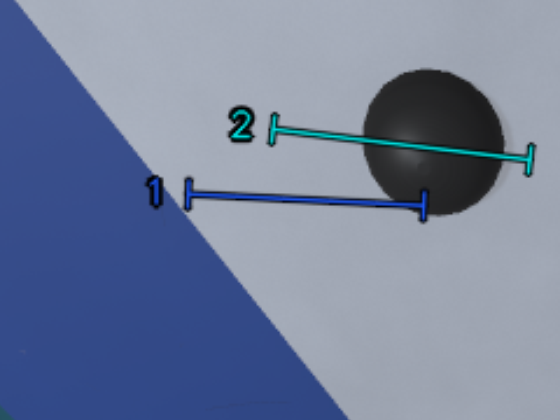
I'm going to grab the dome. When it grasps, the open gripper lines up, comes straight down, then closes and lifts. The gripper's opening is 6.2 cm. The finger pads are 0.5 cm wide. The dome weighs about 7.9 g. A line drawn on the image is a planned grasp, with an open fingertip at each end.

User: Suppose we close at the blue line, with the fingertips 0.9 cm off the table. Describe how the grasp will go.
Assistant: A finger hits the dome on the way in.
